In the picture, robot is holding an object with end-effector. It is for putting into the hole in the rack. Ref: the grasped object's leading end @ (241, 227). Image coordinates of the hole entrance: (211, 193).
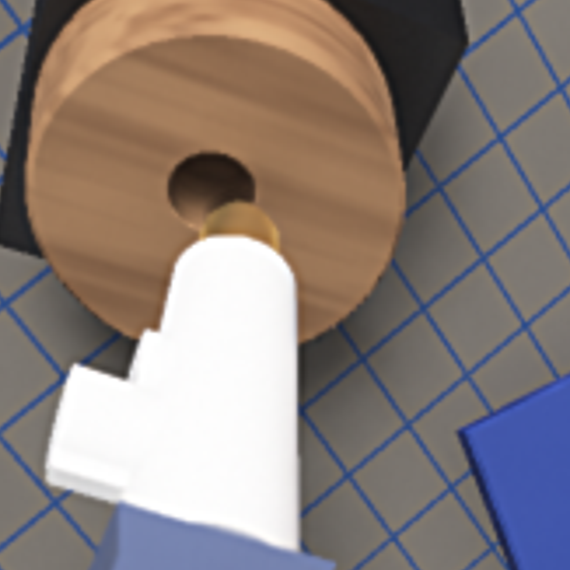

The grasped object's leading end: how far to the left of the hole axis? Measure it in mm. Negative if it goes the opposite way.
-3
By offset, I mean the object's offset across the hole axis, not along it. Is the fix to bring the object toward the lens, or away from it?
Toward the lens, 1 mm.
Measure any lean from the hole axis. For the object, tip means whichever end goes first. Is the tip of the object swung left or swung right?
It's swung right.
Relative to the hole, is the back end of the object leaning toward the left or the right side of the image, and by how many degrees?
Toward the left side, 6 degrees
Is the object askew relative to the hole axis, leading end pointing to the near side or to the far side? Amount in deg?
Near side, 3°
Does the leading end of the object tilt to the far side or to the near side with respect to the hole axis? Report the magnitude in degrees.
Near side, 3°
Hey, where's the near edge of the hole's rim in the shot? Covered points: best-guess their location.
(210, 153)
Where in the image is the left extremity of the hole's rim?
(168, 193)
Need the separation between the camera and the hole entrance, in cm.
15.5 cm
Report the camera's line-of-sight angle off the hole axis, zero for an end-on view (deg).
34°
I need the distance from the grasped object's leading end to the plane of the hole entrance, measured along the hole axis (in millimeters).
5 mm
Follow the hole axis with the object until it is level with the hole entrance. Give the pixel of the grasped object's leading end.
(240, 202)
